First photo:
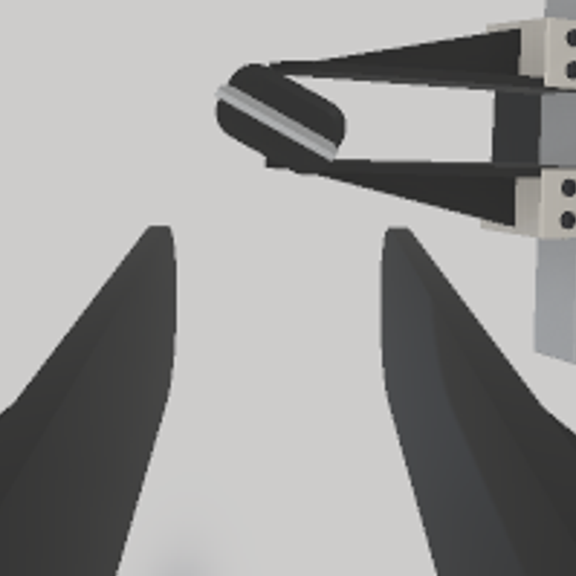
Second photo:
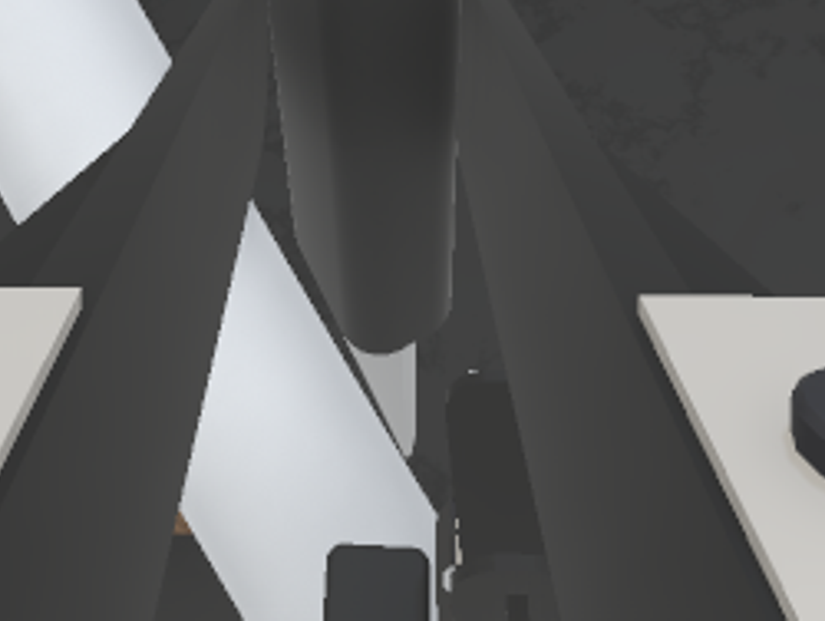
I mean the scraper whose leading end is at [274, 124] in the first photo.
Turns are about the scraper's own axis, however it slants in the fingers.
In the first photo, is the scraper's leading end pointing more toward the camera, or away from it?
toward
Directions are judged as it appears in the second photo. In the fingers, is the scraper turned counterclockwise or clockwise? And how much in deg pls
counterclockwise, 27 deg
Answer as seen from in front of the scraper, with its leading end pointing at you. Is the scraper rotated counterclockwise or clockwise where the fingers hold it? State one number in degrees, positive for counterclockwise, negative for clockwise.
-27
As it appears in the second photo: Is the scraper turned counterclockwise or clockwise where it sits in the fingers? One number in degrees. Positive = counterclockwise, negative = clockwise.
27
